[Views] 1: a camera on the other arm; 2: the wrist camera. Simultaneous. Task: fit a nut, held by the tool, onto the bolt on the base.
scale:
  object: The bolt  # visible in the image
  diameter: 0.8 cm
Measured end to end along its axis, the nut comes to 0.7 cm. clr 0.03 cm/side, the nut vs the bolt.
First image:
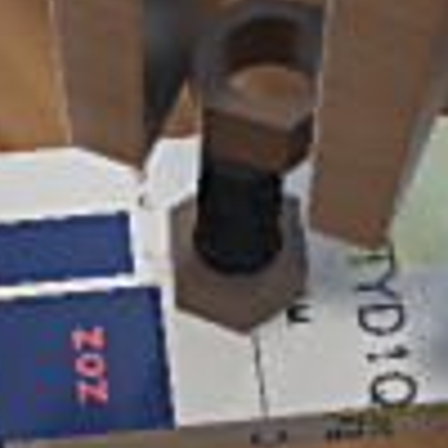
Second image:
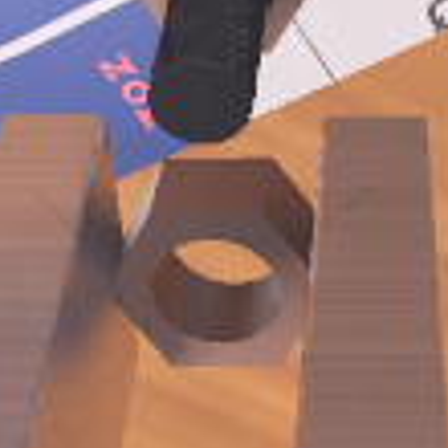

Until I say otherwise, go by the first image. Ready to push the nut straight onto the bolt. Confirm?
Not yet. Tilt the nut's back end 3° closer to the camera, pivoting on its leading end. Move the nut 2 mm left and 3 mm farther from the camera. Then guide it straight on.

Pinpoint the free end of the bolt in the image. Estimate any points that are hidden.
(242, 144)

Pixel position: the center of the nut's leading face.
(269, 105)

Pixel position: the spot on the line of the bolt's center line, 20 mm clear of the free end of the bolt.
(249, 17)

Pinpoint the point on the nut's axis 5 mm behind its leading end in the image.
(270, 70)

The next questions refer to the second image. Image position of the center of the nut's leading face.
(229, 233)

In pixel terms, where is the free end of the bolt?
(200, 104)

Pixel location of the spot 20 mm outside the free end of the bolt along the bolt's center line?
(168, 277)

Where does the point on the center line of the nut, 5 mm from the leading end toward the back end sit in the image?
(219, 276)

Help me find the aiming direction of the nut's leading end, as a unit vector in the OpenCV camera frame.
[0.03, -0.60, 0.80]

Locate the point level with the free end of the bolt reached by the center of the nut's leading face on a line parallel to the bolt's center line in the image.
(243, 133)

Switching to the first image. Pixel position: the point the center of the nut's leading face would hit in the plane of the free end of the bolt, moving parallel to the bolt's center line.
(263, 178)

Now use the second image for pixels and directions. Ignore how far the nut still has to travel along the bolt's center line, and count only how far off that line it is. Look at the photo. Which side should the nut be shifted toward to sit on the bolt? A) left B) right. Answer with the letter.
A

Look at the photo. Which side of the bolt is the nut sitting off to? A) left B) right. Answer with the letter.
B
